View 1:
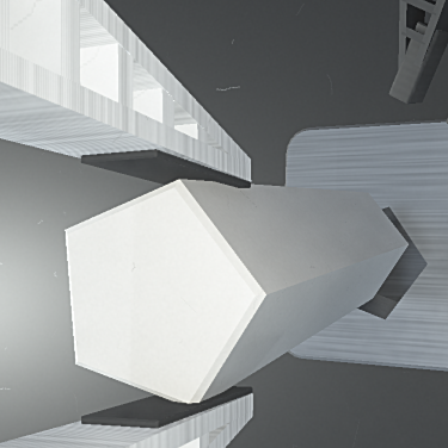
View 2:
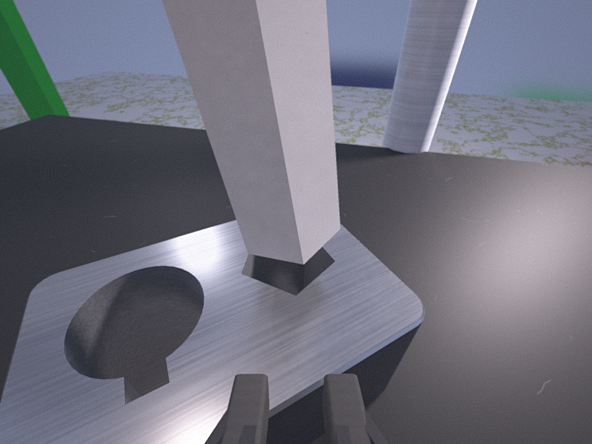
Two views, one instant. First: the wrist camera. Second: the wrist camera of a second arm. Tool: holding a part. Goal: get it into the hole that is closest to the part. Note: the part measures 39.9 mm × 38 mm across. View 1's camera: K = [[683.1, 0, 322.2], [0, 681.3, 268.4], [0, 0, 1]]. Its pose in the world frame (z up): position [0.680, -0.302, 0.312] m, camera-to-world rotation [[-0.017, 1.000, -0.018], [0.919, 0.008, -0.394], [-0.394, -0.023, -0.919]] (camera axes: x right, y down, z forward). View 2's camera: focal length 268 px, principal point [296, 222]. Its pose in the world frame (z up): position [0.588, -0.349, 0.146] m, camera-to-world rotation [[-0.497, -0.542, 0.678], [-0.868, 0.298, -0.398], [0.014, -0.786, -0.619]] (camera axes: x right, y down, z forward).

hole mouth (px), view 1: [369, 262]
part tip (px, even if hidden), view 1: [354, 246]
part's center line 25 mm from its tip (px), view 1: [337, 250]
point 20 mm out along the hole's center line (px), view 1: [352, 261]
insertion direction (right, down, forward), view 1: [0.39, 0.02, 0.92]
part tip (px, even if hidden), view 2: [292, 234]
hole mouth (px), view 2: [287, 256]
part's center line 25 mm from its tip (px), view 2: [282, 183]
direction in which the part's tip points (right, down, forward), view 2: [0.15, 0.80, 0.58]
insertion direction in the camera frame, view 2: [-0.01, 0.79, 0.62]
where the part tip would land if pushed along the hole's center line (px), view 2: [291, 264]
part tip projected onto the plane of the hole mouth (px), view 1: [371, 248]

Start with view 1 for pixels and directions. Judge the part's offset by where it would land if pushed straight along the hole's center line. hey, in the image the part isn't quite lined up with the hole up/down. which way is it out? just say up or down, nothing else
up

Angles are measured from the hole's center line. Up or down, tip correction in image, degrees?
Down 5.7°

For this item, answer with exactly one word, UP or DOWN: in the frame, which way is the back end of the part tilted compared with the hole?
DOWN

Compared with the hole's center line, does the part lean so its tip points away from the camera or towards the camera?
away

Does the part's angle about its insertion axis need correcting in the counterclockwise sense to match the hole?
No.

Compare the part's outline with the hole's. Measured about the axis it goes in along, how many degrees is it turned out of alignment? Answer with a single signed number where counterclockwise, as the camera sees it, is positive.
+2.7 degrees
